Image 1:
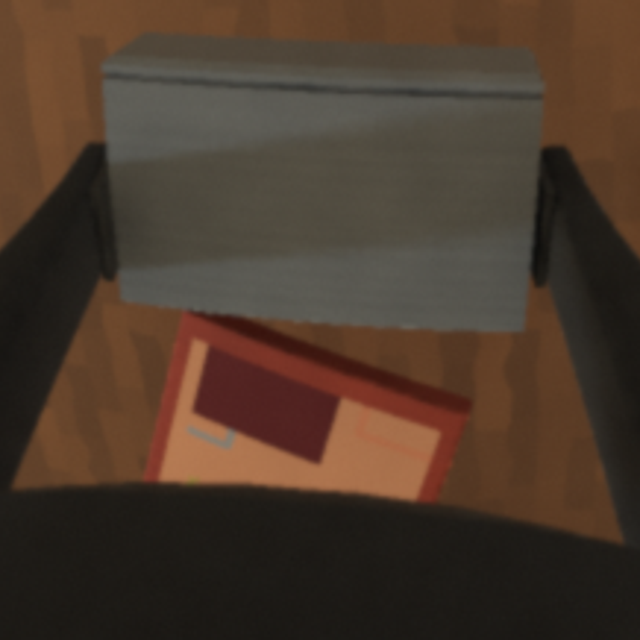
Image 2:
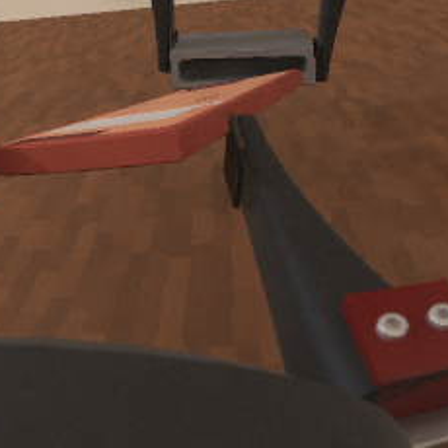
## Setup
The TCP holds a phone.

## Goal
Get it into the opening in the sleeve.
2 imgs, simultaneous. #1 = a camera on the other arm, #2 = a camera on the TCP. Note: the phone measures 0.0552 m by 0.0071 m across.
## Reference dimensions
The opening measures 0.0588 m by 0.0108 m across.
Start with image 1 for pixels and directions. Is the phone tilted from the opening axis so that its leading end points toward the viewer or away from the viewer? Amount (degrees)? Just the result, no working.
away, 9°
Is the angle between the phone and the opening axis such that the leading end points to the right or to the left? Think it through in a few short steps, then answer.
Leading end at (326, 356)
20 mm back along its center line: (299, 444)
If it were straight, that would be at (326, 438)
The difference has a component of 27.2 px to the left
At about 5.32 px/mm, that's 27.2 / 5.32 = 5.1 mm
Its rear end leans asin(5.1 / 20) = 15° that way, so its leading end points to the right
Answer: right
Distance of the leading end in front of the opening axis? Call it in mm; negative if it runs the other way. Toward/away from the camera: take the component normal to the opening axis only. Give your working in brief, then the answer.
Image 1: leading end at (326, 356), opening at (323, 296)
Image 2: leading end at (240, 87), opening at (242, 68)
Let g be the gap along the axis, d the offset away from image 1's camera, and s the offset to the right in image 1
s ≈ 0.3 mm
In image 1 it looks 11.2 mm out along the axis: 0.86 g - 0.51 d = 11.2
In image 2 it looks 8.2 mm out along the axis: 0.27 g + 0.96 d - 0.03 s = 8.2
Solving: g = 15.5 mm, d = 4.2 mm
Answer: -4.2
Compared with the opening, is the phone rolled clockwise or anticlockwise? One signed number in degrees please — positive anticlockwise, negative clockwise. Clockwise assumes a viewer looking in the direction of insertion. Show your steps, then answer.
Across its leading end, its midline runs from (193, 303) to (469, 405)
Matched to the opening, that would run from (183, 312) to (470, 393)
So it's rolled about 11° anticlockwise
Answer: 11
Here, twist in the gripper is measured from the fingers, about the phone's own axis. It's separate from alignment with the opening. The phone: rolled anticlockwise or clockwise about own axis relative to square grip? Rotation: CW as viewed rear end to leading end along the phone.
anticlockwise
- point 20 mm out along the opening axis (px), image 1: (324, 389)
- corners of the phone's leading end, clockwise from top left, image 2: (182, 91), (299, 69), (302, 83), (184, 104)
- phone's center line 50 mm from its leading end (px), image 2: (201, 104)
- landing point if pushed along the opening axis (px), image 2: (242, 77)
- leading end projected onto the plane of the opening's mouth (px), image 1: (325, 284)
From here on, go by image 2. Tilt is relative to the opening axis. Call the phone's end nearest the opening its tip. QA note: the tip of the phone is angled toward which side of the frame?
Right
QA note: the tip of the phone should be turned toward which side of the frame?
Left
